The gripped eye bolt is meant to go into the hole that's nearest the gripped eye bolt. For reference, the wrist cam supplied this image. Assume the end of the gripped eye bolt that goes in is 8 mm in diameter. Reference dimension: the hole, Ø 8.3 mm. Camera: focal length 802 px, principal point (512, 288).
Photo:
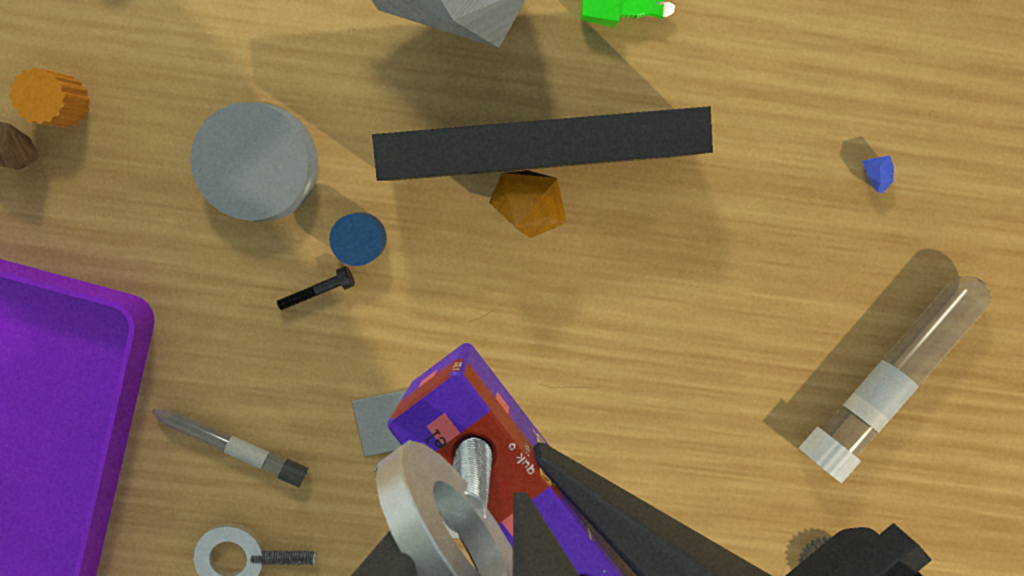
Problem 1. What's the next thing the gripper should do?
It's lined up and straight, so guide it straight in.
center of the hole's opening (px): (474, 454)
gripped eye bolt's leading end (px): (474, 455)
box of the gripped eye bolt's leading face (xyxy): [456, 437, 491, 472]
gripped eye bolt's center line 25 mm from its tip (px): (466, 496)
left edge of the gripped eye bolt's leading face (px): (456, 452)
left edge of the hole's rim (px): (455, 451)
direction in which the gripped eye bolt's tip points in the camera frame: [0.01, -0.10, 1.00]
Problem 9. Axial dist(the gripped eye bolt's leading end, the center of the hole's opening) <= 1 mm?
yes
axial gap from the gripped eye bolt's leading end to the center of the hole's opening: 0.1 mm
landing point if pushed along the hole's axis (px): (474, 454)
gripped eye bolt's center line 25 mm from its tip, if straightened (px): (466, 496)
